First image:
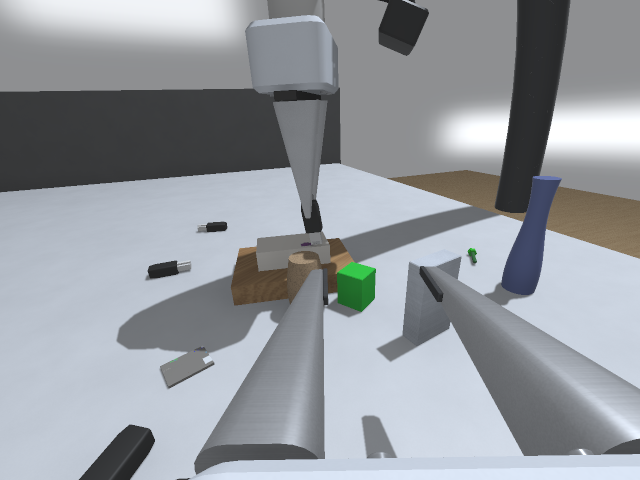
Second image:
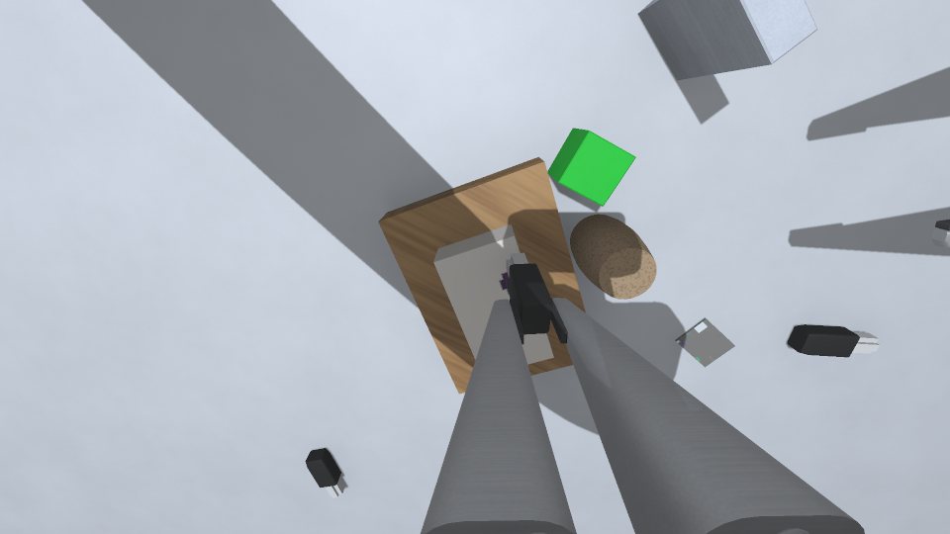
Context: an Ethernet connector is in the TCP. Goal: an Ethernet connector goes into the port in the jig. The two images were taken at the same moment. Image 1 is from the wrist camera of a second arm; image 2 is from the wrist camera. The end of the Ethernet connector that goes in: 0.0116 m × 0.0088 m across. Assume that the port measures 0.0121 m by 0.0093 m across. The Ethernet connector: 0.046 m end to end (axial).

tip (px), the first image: [317, 243]
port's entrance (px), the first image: [306, 244]
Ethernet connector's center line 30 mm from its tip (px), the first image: [311, 217]
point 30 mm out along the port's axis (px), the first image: [304, 217]
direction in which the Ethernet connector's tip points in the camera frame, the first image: [0.18, 0.88, 0.45]
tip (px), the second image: [517, 263]
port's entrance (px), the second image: [511, 282]
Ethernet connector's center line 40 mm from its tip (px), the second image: [533, 310]
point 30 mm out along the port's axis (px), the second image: [516, 310]
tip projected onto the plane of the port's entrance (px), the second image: [516, 260]
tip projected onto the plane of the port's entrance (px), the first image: [317, 245]
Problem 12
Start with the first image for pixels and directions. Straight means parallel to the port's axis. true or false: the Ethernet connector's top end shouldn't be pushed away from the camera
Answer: false
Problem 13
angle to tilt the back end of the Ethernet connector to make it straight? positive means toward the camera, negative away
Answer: -3°
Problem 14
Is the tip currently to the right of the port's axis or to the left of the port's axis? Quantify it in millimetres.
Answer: right, 11.2 mm
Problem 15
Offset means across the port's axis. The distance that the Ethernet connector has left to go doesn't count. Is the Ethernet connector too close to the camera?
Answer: Yes.
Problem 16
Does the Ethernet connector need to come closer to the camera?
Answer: No.
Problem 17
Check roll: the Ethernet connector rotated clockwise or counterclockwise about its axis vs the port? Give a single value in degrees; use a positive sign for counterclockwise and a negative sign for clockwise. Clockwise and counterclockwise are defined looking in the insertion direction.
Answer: -18
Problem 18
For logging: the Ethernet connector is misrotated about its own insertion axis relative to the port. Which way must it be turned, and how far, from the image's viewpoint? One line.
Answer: counterclockwise 18 degrees
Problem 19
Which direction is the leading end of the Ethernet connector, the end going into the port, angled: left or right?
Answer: right
